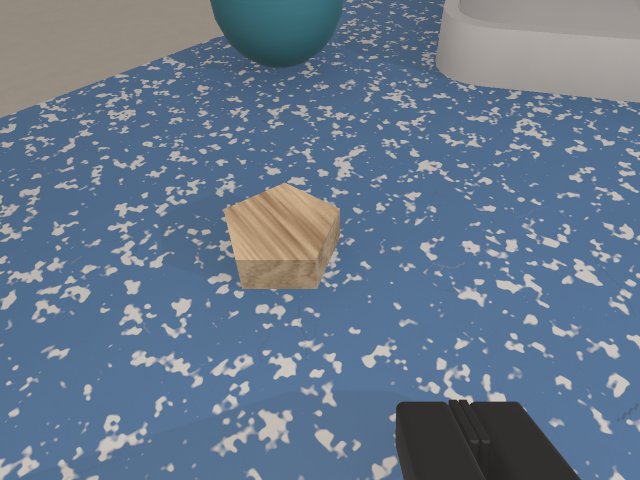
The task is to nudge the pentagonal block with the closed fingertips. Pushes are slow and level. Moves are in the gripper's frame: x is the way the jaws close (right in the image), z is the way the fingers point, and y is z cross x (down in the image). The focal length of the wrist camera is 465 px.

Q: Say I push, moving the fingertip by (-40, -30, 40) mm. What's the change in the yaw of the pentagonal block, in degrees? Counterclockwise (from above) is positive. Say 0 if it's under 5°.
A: 0
